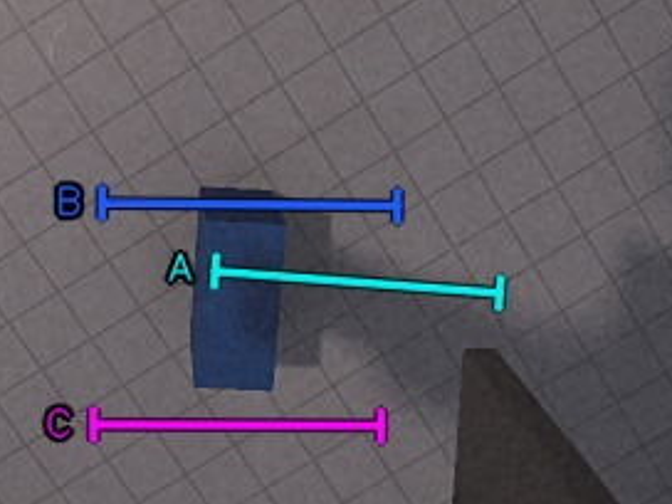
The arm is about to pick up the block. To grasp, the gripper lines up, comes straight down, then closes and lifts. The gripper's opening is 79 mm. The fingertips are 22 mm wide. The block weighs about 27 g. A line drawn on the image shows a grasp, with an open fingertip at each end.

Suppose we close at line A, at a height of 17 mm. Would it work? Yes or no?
No
